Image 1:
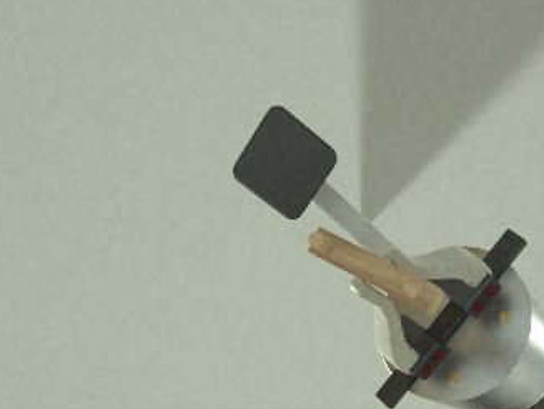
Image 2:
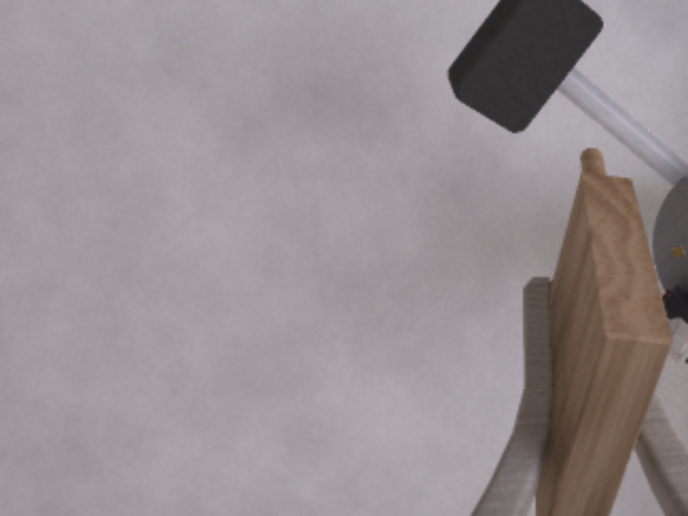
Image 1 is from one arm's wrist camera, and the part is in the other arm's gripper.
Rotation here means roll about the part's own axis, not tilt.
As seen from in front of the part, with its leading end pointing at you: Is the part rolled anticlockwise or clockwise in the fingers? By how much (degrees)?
anticlockwise, 11.4°
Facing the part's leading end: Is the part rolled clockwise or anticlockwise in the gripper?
anticlockwise
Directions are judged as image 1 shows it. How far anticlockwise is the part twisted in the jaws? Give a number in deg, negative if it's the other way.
11.4
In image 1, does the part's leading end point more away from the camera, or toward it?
toward
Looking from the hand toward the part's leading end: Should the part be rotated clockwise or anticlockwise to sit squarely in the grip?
anticlockwise
